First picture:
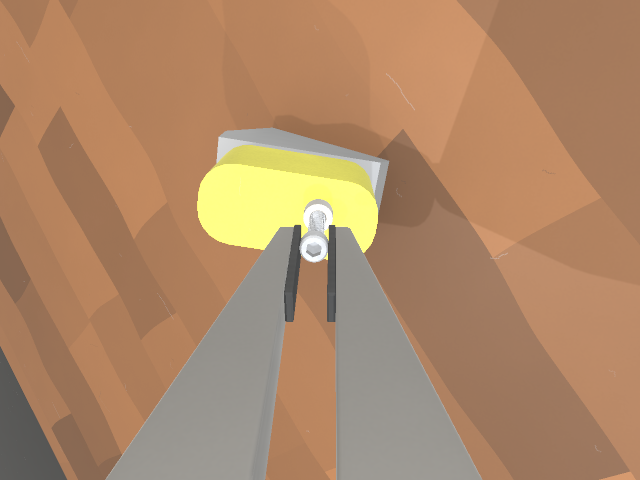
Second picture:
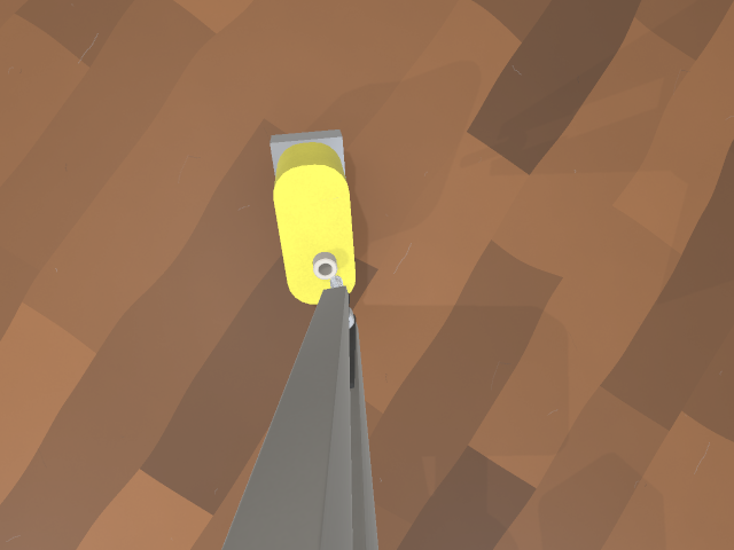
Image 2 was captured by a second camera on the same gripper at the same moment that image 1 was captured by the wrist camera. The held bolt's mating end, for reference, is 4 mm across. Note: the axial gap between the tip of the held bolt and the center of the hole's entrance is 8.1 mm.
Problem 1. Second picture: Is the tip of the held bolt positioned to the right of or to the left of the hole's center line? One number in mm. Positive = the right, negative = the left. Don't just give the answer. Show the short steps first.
Tip at (336, 280), hole at (325, 269)
Gap along the axis ≈ 8.1 mm
Pushed straight in, it lands at (334, 268)
Its miss has a component of 9.0 px to the right
Scale that way ≈ 3.04 px/mm
Offset = 9.0 / 3.04 = 3.0 mm
Final answer: 3.0

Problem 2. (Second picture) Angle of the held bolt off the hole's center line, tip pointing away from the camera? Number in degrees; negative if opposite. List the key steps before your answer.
Tip at (336, 280)
10 mm back along its center line: (338, 297)
If it were straight, that would be at (338, 298)
The difference has a component of 0.3 px nearer to the camera
At about 2.83 px/mm, that's 0.3 / 2.83 = 0.1 mm
Its tail end leans asin(0.1 / 10) = 1° that way, so its tip points further from the camera
Final answer: 1
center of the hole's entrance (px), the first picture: (317, 218)
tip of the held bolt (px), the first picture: (317, 217)
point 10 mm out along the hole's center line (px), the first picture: (316, 231)
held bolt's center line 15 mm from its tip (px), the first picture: (315, 237)
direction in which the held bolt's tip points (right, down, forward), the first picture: [0.04, -0.34, 0.94]
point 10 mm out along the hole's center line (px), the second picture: (327, 285)
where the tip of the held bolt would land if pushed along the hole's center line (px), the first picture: (318, 208)
